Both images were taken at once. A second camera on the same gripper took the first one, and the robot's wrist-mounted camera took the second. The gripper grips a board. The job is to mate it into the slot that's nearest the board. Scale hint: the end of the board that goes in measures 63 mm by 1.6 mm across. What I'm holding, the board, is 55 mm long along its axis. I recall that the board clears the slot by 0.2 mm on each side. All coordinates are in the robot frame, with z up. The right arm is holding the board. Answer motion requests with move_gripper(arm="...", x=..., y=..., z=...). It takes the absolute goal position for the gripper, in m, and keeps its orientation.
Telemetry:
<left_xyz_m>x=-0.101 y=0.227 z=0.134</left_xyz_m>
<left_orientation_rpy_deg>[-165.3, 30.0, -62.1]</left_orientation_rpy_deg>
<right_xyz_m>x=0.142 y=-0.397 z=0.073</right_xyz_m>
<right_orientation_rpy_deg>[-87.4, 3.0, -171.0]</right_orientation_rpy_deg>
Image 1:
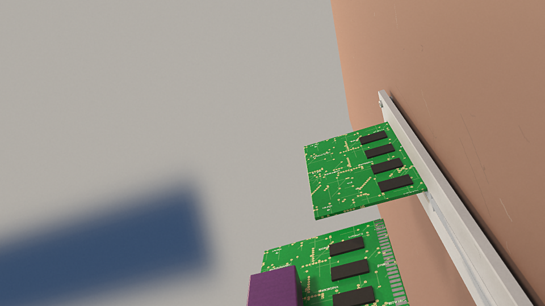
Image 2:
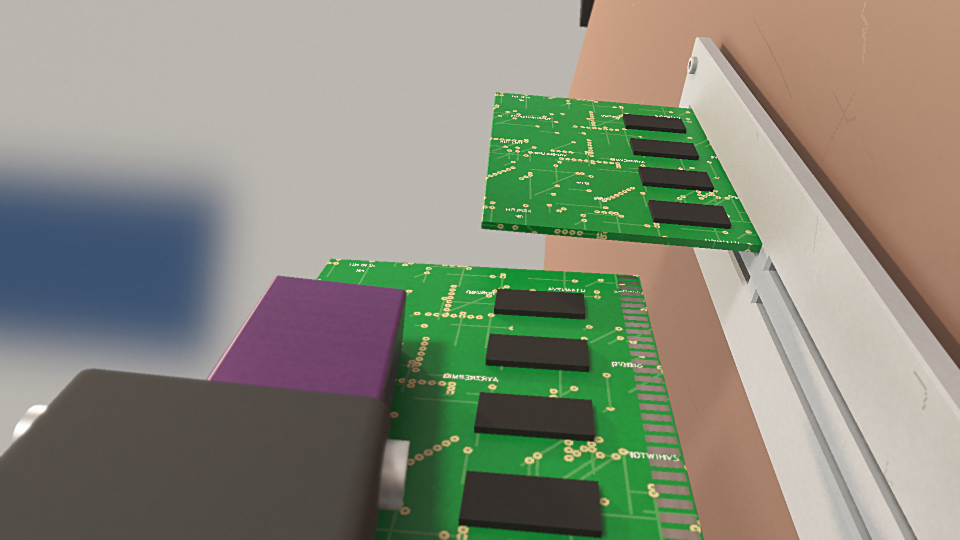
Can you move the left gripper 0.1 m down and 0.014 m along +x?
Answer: move_gripper(arm="left", x=-0.087, y=0.227, z=0.034)
